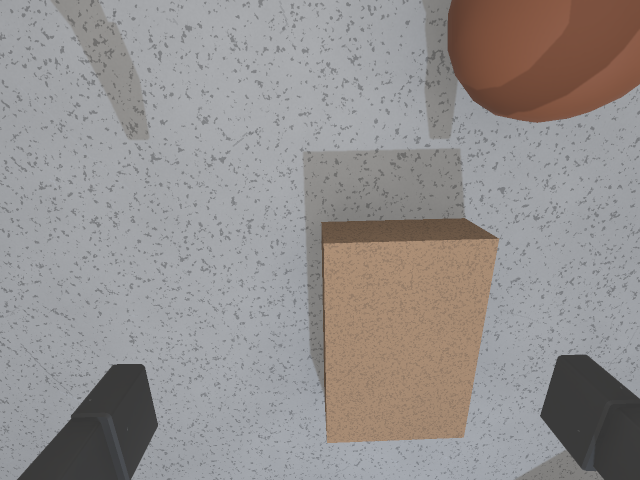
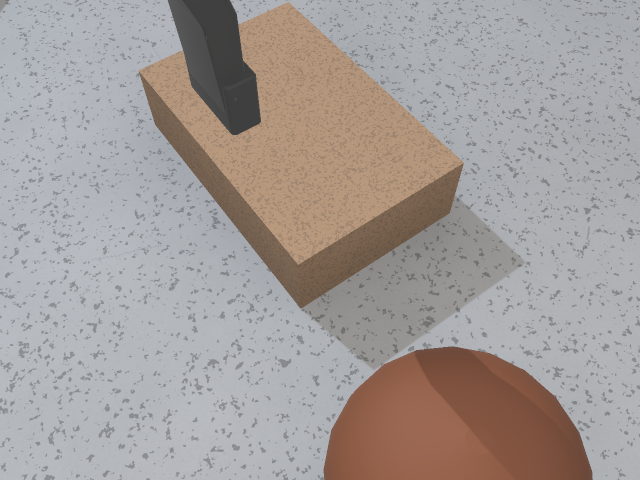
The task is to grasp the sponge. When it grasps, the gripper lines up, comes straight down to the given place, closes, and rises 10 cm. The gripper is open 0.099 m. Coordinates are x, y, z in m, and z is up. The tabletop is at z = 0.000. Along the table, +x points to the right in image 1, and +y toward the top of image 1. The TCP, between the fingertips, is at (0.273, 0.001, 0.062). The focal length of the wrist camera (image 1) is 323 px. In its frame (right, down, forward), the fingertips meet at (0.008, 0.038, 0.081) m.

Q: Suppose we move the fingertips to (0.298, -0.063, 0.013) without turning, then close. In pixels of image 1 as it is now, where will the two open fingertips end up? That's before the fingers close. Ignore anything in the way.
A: (279, 418) and (493, 413)

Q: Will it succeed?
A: Yes
